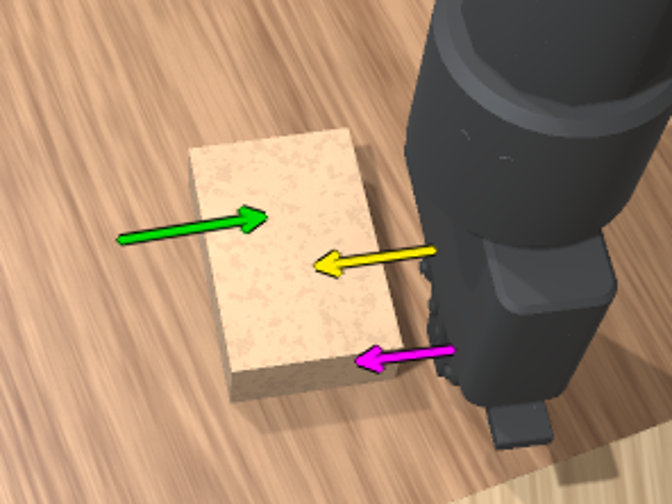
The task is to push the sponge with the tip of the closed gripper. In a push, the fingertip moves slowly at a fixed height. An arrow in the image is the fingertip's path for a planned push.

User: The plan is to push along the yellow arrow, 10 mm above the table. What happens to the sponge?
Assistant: It slides along with almost no turn.
